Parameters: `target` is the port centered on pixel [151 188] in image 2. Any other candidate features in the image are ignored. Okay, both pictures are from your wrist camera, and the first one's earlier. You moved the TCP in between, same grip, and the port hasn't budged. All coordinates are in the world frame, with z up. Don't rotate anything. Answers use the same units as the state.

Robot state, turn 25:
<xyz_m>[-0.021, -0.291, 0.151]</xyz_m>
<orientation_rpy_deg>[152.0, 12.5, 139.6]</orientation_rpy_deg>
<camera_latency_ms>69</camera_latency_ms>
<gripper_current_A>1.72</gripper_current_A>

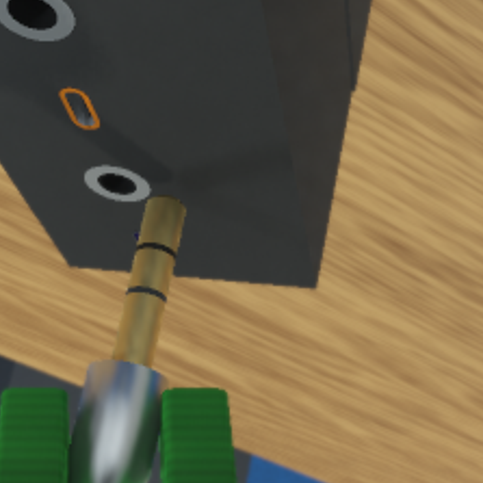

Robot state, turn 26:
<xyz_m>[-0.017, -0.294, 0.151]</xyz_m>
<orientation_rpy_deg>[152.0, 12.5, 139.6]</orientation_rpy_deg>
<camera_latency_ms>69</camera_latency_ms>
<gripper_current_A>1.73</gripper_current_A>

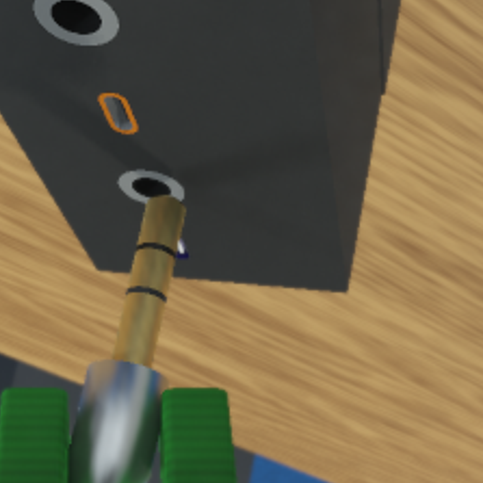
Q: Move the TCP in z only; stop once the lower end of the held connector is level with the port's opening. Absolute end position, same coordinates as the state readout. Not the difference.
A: [-0.017, -0.294, 0.148]

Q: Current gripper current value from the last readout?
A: 1.73 A
